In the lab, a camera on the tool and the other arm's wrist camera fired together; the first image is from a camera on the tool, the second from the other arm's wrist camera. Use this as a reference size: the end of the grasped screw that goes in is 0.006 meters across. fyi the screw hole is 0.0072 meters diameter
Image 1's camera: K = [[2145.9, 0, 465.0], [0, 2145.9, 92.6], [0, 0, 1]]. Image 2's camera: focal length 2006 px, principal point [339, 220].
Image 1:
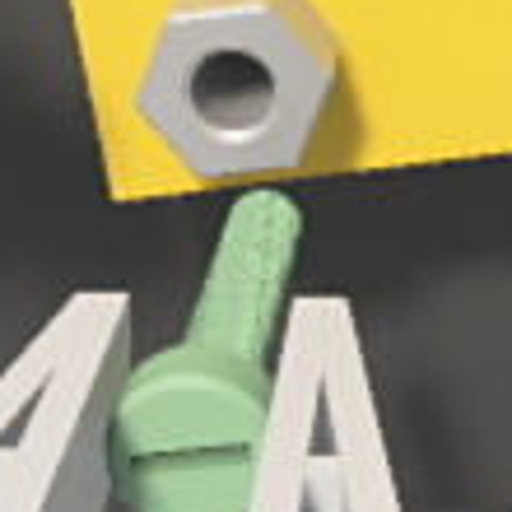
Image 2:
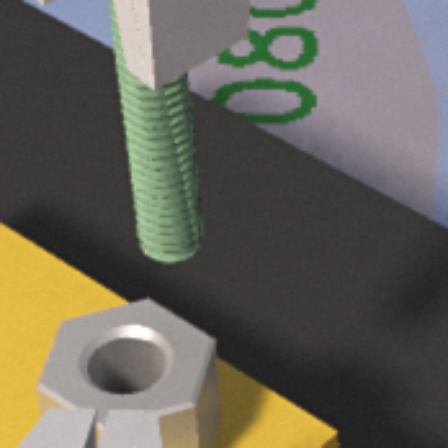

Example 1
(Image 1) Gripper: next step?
Tilt the grasped screw's back end 2° right, pivoting on its tip. Move the grasped screw 5.3 mm left and 7.3 mm towards the camera. Then guide it straight in.

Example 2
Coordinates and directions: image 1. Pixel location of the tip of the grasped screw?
[265, 223]

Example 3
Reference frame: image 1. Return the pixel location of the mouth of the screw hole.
[231, 94]

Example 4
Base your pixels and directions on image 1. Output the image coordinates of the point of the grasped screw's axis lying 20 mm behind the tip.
[232, 329]

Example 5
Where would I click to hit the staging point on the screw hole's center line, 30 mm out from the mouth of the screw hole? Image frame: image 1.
[185, 249]

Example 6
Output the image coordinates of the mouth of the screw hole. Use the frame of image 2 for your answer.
[126, 359]

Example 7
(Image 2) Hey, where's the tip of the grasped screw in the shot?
[171, 240]

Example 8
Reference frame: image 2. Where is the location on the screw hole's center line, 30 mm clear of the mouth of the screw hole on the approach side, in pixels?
[94, 102]

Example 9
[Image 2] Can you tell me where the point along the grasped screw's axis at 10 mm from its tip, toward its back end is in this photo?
[162, 161]

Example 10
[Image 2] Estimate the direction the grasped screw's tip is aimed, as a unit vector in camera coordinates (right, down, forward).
[0.02, 0.71, 0.71]

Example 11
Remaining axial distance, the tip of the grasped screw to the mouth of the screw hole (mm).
7.2 mm

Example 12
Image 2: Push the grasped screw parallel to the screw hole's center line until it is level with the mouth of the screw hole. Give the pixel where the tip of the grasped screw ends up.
[177, 296]

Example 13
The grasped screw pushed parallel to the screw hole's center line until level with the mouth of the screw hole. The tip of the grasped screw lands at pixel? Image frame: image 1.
[273, 188]

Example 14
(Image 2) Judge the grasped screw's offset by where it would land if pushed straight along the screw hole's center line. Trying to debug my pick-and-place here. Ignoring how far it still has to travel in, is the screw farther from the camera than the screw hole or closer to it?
Farther

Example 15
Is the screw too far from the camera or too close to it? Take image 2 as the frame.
Too far from the camera, by 7.4 mm.
